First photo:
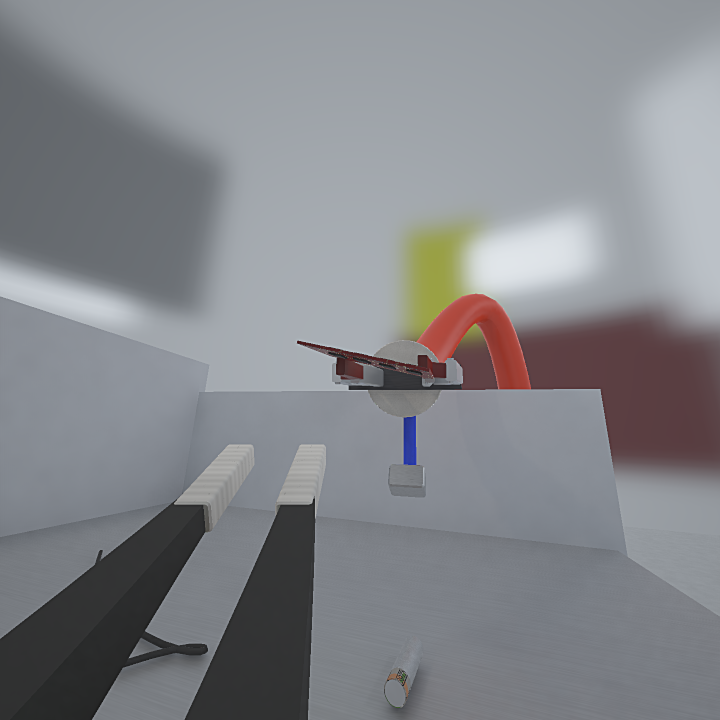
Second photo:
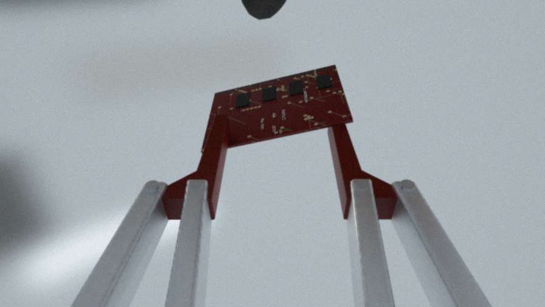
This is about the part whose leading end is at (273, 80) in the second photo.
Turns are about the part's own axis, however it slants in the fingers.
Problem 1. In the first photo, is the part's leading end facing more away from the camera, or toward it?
toward
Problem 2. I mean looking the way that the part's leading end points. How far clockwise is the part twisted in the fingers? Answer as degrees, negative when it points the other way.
-14
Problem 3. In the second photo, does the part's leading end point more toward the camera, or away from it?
away
